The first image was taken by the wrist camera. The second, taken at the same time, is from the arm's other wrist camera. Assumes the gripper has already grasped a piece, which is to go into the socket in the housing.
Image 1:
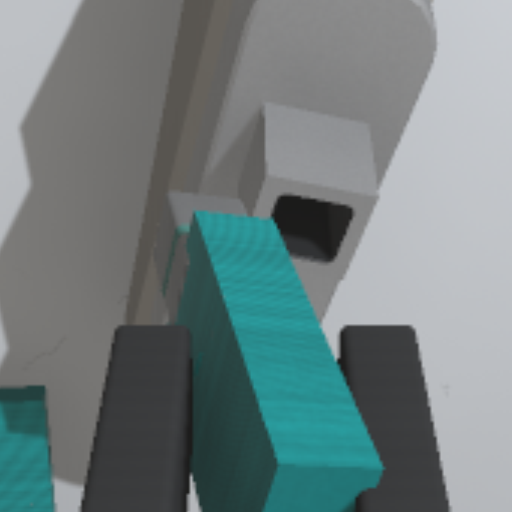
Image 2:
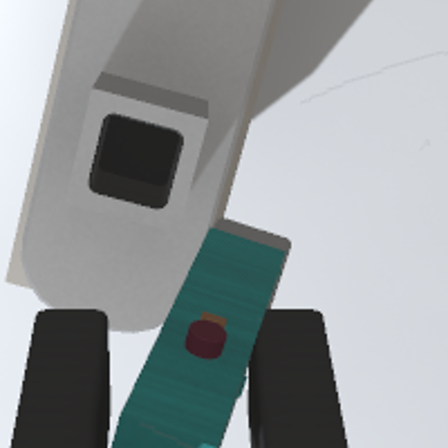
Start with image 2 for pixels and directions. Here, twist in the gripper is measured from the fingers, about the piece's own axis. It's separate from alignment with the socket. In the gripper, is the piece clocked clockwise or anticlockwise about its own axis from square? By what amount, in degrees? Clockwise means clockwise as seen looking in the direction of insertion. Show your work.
Across its leading end, its midline runs from (210, 248) to (281, 271)
Square in the fingers, that would run from (209, 256) to (282, 263)
So it's rolled about 14° clockwise
So: 14° clockwise

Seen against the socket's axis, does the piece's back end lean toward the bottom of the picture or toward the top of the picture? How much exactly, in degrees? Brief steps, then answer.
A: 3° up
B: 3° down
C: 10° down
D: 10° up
Leading end at (245, 260)
30 mm back along its center line: (197, 380)
If it were straight, that would be at (253, 335)
The difference has a component of 47.7 px toward the bottom of the picture
At about 9.05 px/mm, that's 47.7 / 9.05 = 5.3 mm
Its back end leans asin(5.3 / 30) = 10° that way, so its leading end points toward the top of the picture
So: C

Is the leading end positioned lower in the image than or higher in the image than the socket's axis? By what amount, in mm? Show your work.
Leading end at (245, 260), socket at (135, 161)
Gap along the axis ≈ 11.1 mm
Pushed straight in, it lands at (243, 238)
Its miss has a component of 75.9 px toward the bottom of the picture
Scale that way ≈ 7.52 px/mm
Offset = 75.9 / 7.52 = 10.1 mm
So: 10.1 mm lower

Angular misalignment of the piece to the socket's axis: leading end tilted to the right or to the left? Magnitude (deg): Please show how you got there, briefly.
Leading end at (245, 260)
30 mm back along its center line: (197, 380)
If it were straight, that would be at (253, 335)
The difference has a component of 55.3 px to the left
At about 9.59 px/mm, that's 55.3 / 9.59 = 5.8 mm
Its back end leans asin(5.8 / 30) = 11° that way, so its leading end points to the right
So: 11° right

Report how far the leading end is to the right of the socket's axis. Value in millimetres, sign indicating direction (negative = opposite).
+14.2
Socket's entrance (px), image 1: (306, 229)
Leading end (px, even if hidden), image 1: (196, 228)
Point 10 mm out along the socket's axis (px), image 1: (310, 280)
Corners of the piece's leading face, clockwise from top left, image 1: (167, 190), (241, 199), (224, 264), (153, 256)
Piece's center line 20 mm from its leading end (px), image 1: (227, 320)
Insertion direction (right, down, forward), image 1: [-0.02, -0.74, 0.67]
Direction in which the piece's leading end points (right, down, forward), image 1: [-0.21, -0.60, 0.77]
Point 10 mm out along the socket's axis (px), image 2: (131, 177)
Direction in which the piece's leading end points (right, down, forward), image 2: [0.21, -0.50, 0.84]
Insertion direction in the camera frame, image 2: [0.02, -0.35, 0.94]
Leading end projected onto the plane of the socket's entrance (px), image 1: (198, 171)

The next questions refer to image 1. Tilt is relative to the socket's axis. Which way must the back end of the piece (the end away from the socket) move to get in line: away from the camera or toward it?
Away from the camera

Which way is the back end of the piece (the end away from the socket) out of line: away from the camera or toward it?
Toward it
